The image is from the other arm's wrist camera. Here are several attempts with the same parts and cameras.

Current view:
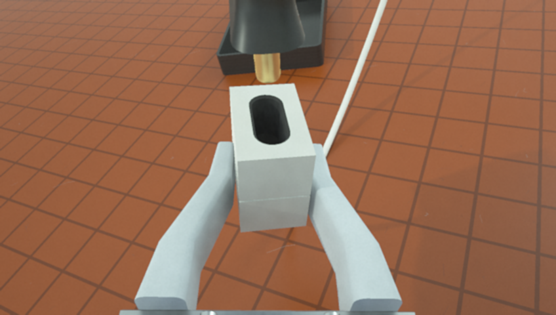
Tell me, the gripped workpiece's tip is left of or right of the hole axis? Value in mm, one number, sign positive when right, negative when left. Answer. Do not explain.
-1.4
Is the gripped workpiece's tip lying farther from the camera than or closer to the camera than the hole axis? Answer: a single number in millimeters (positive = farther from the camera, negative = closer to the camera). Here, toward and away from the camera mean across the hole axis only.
5.1
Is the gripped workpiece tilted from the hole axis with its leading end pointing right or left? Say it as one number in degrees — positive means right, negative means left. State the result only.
4
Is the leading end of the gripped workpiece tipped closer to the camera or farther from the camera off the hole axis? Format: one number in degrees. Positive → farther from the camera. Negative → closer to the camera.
2
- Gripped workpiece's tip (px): (266, 63)

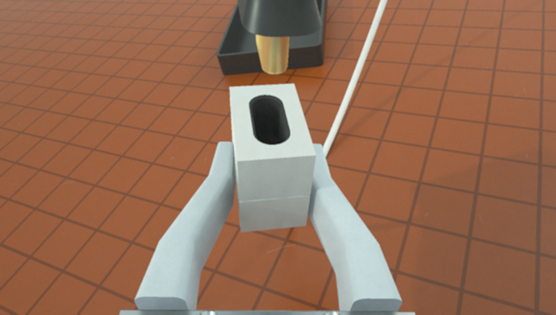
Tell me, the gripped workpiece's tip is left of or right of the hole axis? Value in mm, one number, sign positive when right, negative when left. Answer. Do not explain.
0.1
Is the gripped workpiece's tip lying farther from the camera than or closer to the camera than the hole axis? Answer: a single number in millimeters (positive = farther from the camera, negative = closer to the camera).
-0.6
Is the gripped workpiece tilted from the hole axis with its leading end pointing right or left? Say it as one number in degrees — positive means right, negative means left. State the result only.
0
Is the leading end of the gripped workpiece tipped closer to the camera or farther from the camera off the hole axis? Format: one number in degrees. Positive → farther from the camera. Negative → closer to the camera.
0
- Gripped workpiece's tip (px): (270, 54)

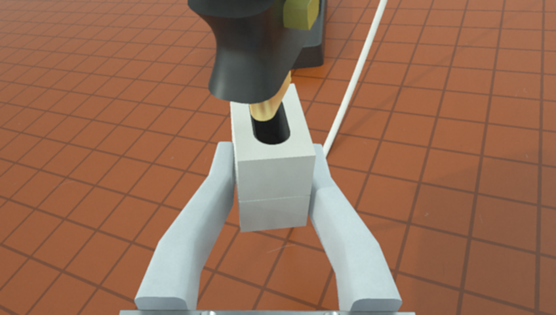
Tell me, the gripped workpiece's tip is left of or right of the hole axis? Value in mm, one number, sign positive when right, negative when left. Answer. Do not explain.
0.8
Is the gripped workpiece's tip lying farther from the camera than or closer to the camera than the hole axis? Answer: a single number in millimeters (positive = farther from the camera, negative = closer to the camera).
-4.3
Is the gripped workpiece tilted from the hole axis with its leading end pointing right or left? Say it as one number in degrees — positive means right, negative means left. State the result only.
6
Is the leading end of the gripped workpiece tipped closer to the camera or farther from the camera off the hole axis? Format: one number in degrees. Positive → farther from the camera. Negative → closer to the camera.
4
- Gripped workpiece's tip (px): (271, 98)

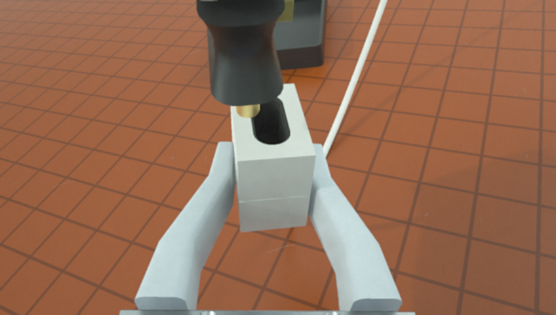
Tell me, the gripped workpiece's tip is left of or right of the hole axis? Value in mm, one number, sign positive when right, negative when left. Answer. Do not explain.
-8.3
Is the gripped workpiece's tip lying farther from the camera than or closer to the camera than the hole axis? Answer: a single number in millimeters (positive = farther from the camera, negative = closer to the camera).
-0.7
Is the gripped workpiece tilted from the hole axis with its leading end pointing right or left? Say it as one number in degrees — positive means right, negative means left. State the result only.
2
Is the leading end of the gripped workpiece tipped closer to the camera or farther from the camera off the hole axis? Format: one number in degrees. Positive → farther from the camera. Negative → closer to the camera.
8
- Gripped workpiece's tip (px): (245, 94)

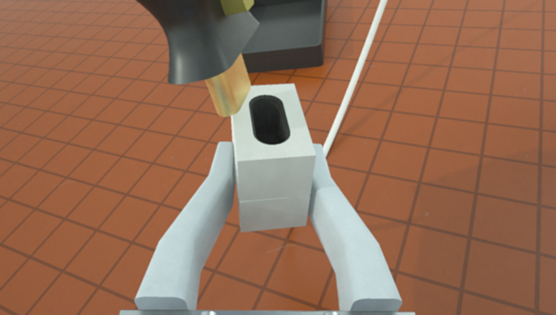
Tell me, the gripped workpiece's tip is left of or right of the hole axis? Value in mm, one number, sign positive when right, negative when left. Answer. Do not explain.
-11.9
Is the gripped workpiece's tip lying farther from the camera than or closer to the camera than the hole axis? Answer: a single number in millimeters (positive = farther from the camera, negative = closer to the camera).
1.2
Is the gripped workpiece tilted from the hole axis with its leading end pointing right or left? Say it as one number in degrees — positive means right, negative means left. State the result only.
16
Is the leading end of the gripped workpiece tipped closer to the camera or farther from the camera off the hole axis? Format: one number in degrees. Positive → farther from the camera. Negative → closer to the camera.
-11
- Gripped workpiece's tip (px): (235, 100)

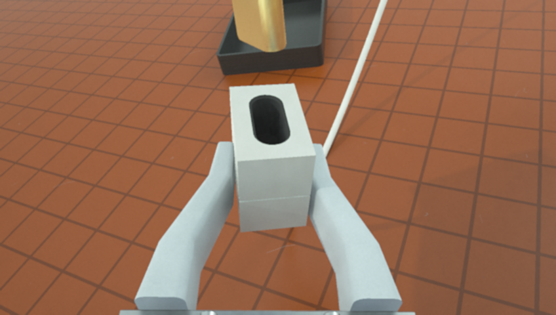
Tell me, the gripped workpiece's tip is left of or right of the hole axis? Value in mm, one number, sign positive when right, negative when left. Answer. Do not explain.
-3.1
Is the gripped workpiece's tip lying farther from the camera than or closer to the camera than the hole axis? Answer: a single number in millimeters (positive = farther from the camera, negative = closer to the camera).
6.0
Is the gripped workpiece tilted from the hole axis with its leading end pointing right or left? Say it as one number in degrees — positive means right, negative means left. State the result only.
8
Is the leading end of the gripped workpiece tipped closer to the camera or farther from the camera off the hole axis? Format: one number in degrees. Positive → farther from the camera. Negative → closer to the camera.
-10
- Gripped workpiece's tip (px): (261, 42)

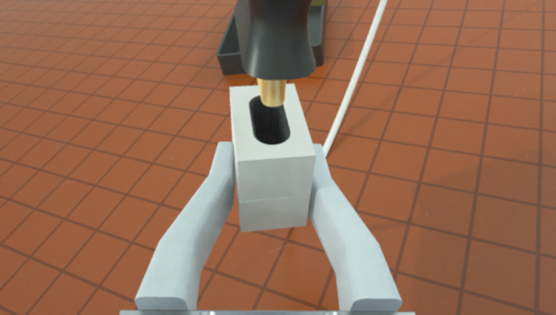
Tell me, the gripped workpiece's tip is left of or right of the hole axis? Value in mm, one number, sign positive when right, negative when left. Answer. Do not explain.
0.0
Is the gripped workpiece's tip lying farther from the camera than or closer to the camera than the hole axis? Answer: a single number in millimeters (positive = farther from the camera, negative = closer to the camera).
0.0
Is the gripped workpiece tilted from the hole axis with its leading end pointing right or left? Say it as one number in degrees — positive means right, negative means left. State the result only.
0
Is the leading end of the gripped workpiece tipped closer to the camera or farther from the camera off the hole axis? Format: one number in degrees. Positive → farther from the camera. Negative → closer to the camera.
0
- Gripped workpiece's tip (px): (269, 86)

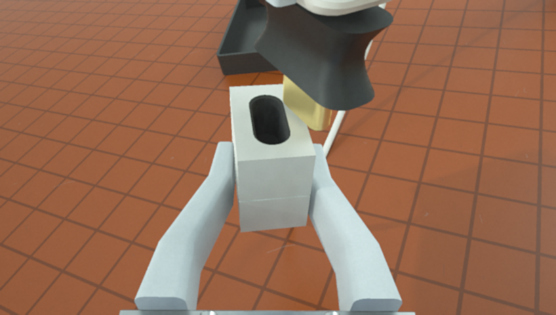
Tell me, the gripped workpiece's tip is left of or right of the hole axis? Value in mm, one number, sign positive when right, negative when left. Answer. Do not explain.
13.2
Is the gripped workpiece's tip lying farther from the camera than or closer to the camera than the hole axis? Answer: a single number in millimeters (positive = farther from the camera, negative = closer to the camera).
2.9
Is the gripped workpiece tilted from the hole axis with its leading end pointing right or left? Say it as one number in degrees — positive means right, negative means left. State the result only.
0
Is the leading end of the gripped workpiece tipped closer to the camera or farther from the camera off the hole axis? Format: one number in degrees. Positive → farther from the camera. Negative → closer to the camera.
0
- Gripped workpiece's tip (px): (305, 112)
